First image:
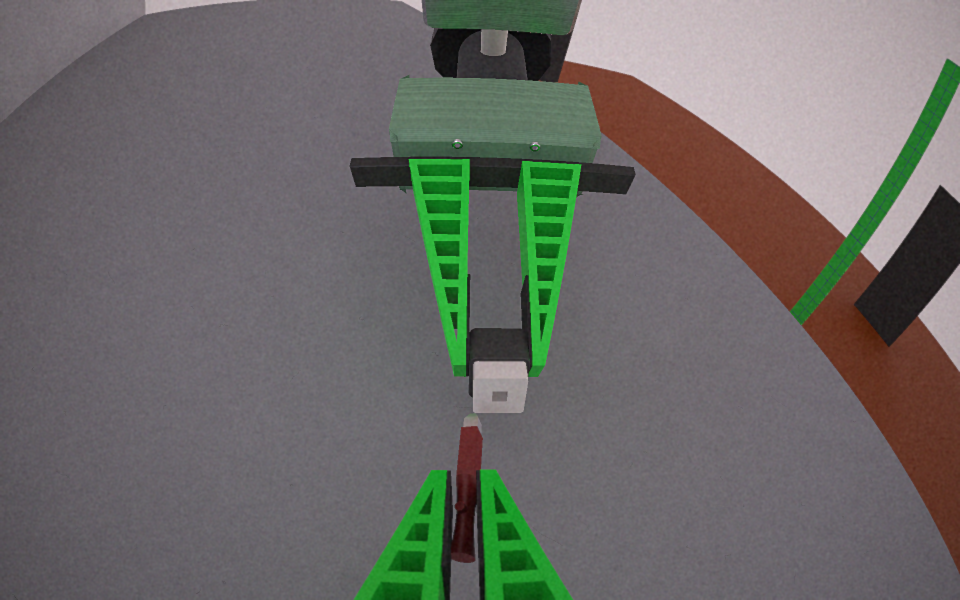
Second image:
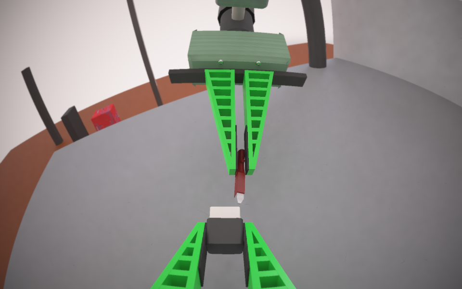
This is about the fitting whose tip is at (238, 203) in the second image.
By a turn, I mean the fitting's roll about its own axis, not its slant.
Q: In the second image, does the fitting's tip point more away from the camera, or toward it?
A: toward
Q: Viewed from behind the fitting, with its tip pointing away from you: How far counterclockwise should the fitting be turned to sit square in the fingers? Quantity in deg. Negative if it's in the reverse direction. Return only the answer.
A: -15
